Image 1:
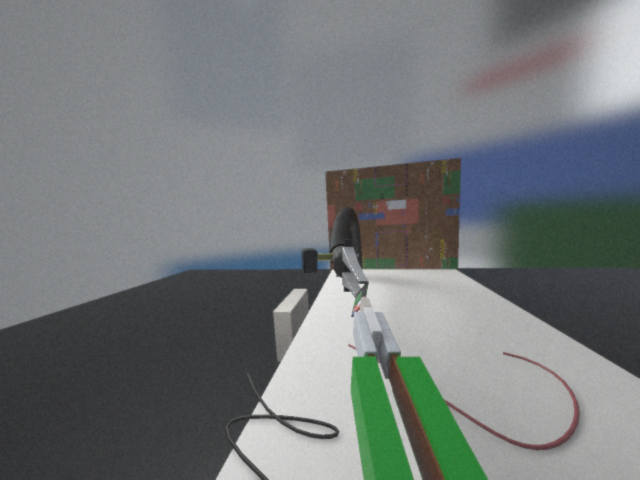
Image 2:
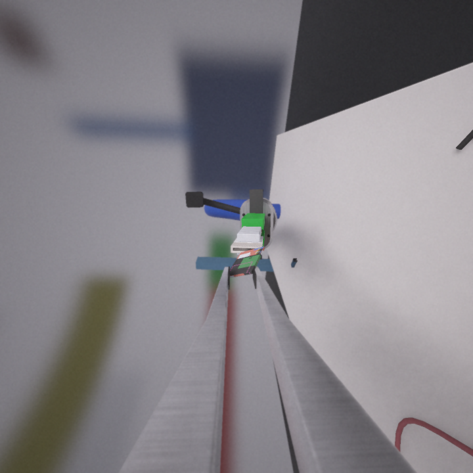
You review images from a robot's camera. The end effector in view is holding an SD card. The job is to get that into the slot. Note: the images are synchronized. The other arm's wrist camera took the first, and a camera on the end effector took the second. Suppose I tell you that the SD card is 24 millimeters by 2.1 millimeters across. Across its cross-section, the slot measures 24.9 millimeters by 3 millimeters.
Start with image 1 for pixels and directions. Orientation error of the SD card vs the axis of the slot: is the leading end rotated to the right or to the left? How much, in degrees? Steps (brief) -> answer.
Leading end at [357, 310]
30 mm back along its center line: [362, 289]
If it were straight, that would be at [352, 294]
The difference has a component of 10.2 px to the right
At about 0.94 px/mm, that's 10.2 / 0.94 = 10.9 mm
Its rear end leans asin(10.9 / 30) = 21° that way, so its leading end points to the left
Final answer: left, 21 degrees

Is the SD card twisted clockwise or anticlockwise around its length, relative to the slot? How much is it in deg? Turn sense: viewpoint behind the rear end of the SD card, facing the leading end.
anticlockwise, 25 degrees

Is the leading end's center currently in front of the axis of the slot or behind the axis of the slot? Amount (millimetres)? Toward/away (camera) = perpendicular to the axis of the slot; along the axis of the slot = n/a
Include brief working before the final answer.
Image 1: leading end at [357, 310], slot at [363, 311]
Image 2: leading end at [252, 250], slot at [245, 249]
Let g be the gap along the axis, d the offset away from image 1's camera, and s the offset to the right in image 1
s ≈ -5.2 mm
In image 1 it looks 1.8 mm out along the axis: 0.6 g - 0.8 d - 0.02 s = 1.8
In image 2 it looks 5.4 mm across the axis (right is positive): 1.0 d + 0.06 s = 5.4
Solving: g = 10.4 mm, d = 5.7 mm
Final answer: behind, 5.7 mm

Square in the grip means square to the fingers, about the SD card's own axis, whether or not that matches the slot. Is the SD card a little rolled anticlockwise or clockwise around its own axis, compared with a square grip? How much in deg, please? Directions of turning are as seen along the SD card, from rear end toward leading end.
anticlockwise, 31 degrees

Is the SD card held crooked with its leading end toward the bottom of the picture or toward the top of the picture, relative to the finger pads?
down

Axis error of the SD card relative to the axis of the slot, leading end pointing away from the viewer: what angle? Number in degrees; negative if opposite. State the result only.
+8

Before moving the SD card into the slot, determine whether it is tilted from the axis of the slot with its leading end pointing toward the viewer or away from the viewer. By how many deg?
away, 8 degrees
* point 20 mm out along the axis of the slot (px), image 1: [359, 298]
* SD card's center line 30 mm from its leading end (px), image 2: [239, 273]
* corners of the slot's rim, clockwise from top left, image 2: [232, 247], [259, 248], [259, 251], [232, 250]
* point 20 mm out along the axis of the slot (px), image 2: [242, 257]
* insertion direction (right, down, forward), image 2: [0.18, -0.23, 0.96]
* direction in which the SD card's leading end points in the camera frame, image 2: [0.39, -0.51, 0.77]
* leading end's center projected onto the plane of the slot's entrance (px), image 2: [253, 246]
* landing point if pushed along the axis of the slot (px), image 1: [359, 317]
